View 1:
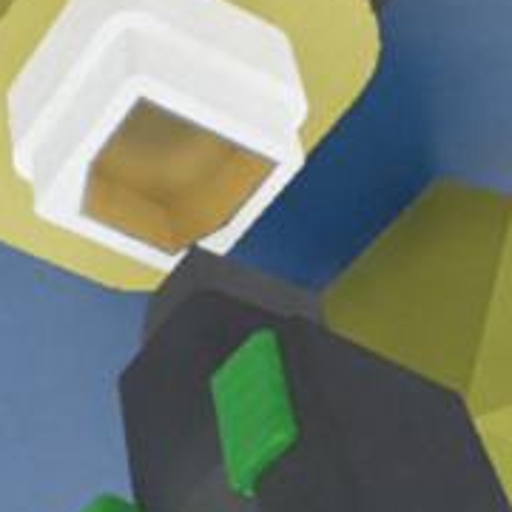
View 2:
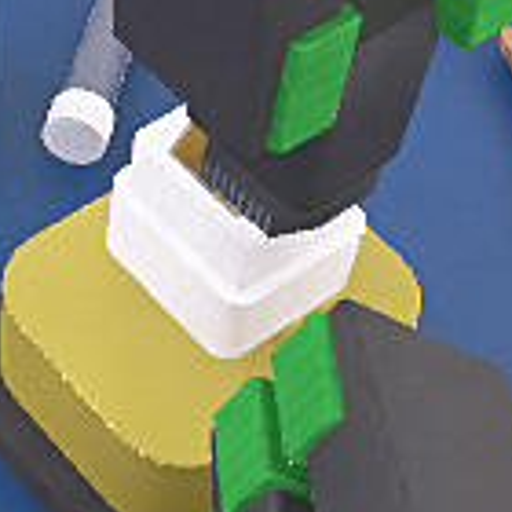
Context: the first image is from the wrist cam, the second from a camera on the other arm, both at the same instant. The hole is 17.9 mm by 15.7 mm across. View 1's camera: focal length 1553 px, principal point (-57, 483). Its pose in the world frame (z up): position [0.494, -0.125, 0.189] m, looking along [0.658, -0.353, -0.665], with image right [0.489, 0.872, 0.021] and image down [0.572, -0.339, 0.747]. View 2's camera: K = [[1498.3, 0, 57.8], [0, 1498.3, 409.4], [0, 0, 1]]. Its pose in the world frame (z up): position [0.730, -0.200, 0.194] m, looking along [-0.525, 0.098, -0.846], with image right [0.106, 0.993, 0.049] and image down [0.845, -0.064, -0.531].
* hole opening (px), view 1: (167, 184)
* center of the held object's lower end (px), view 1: (218, 313)
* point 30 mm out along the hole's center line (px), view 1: (202, 369)
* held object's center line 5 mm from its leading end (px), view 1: (224, 343)
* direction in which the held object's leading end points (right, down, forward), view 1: [-0.02, -0.75, 0.66]
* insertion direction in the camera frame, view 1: [-0.02, -0.75, 0.66]
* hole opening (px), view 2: (250, 155)
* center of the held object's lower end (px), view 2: (279, 178)
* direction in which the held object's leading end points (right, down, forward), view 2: [-0.05, 0.53, 0.85]
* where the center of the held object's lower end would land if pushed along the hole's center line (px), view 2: (265, 230)
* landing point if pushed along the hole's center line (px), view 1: (207, 257)
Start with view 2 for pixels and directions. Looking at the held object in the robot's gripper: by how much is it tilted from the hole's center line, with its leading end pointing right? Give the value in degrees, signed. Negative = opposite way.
0
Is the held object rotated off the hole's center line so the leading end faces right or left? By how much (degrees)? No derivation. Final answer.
0°
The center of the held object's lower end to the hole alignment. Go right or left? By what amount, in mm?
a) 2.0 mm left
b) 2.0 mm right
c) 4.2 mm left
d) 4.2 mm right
c
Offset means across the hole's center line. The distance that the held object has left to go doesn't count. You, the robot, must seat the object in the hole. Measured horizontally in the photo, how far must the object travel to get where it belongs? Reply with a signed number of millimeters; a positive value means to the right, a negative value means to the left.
-4.2 mm
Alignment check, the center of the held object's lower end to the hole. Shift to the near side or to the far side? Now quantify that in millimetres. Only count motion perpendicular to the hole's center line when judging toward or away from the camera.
far side, 11.6 mm
